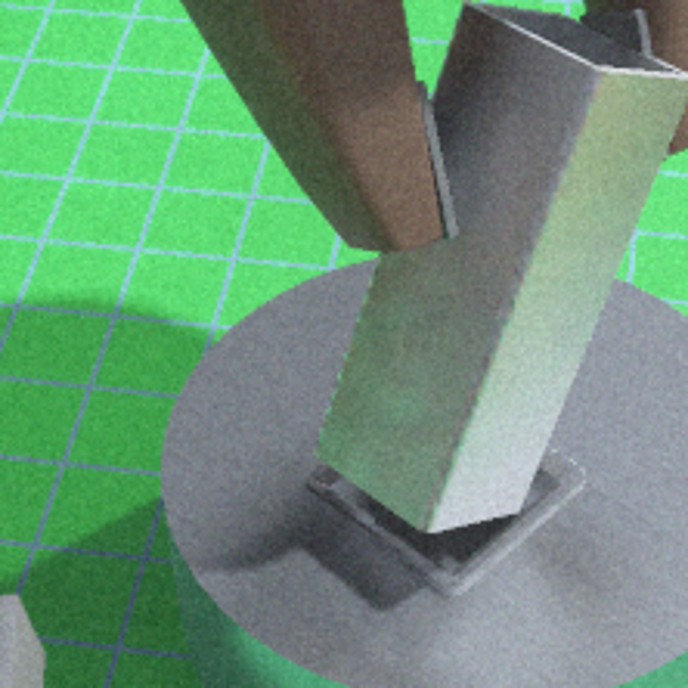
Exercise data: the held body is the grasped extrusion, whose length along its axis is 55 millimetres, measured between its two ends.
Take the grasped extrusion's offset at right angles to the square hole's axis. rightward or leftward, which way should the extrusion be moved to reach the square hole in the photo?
rightward
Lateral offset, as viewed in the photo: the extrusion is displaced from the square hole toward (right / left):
Left
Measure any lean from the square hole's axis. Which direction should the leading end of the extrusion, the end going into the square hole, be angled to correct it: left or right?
right
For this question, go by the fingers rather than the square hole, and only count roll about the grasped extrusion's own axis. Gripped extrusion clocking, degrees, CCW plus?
+14°
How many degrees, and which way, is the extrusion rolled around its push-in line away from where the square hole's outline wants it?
4° clockwise.
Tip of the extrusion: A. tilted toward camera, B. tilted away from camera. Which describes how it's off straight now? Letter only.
A
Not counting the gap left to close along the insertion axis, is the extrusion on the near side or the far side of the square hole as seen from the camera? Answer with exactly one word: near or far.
near
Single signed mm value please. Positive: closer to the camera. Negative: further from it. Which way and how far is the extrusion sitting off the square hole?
6.0
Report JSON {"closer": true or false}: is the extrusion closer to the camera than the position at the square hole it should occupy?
{"closer": true}
